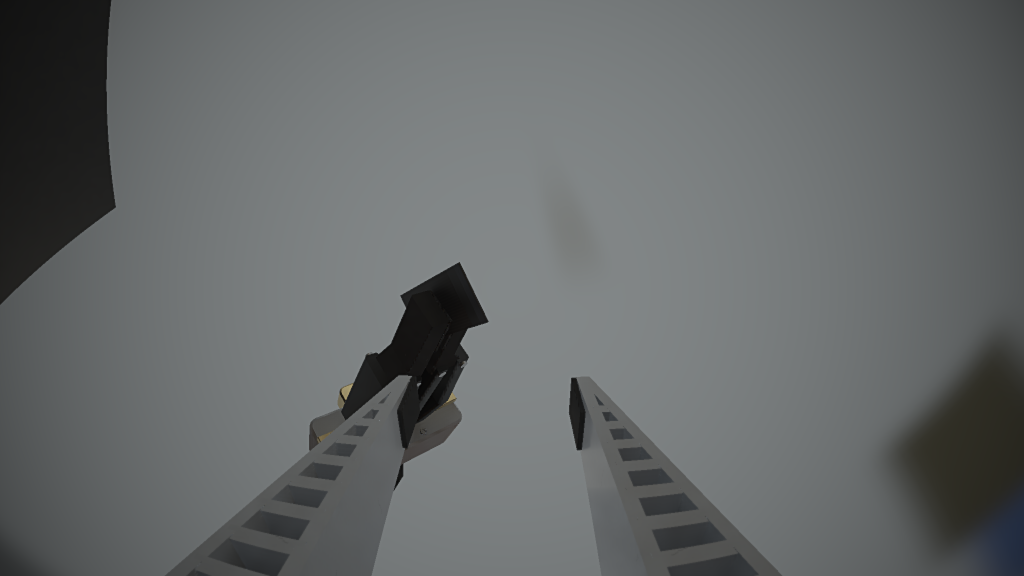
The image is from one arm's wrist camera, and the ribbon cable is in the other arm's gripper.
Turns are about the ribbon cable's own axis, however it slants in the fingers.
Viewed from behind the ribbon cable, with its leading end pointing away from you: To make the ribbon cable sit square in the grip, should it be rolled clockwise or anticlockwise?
Anticlockwise
